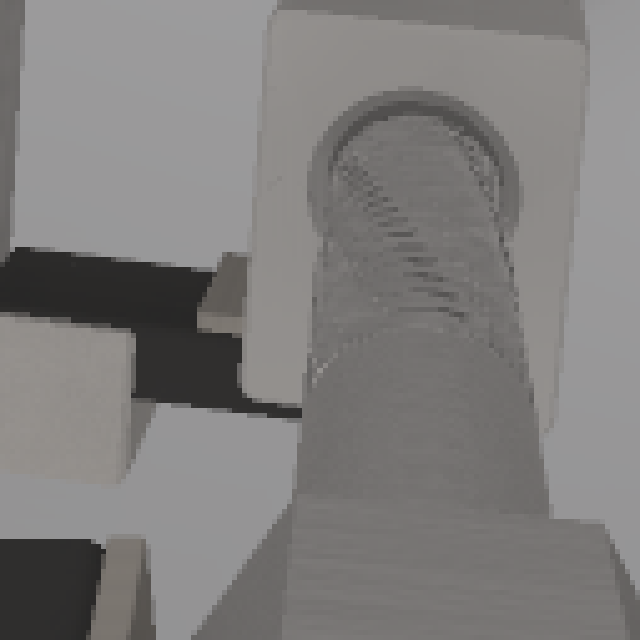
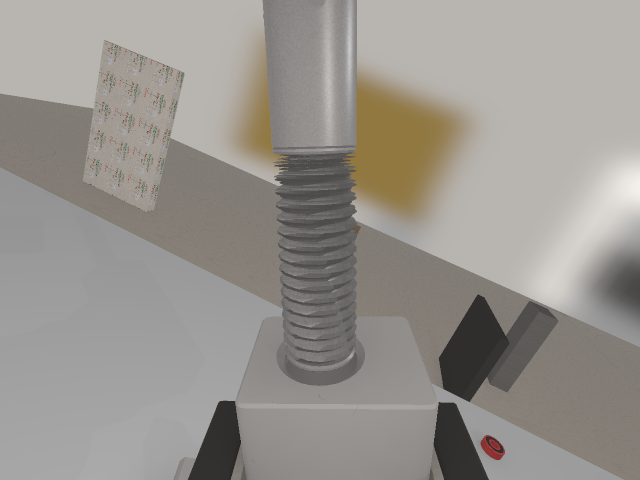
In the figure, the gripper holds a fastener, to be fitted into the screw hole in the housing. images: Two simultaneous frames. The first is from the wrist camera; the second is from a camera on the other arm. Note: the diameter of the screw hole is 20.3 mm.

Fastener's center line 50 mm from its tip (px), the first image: (418, 416)
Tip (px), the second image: (320, 350)
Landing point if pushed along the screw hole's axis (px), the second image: (320, 352)
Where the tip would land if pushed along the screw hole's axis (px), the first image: (413, 192)
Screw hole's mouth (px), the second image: (320, 352)
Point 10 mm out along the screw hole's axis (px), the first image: (407, 227)
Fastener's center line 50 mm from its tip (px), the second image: (314, 164)
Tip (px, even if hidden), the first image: (413, 195)
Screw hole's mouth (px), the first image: (413, 193)
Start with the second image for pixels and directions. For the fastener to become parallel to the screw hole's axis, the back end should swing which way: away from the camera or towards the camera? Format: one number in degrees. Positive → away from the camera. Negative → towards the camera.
-4
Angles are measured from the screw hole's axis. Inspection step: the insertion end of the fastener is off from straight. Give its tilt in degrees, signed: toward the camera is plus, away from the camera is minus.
4°
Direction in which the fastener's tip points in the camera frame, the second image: [0.03, 0.96, 0.28]
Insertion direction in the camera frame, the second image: [0.03, 0.94, 0.34]
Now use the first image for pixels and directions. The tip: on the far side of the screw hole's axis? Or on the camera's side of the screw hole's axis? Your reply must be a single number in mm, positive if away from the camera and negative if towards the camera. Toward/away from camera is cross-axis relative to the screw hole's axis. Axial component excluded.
0.0
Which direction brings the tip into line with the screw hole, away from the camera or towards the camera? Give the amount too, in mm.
0.0 mm
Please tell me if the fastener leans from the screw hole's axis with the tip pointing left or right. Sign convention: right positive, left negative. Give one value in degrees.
-4
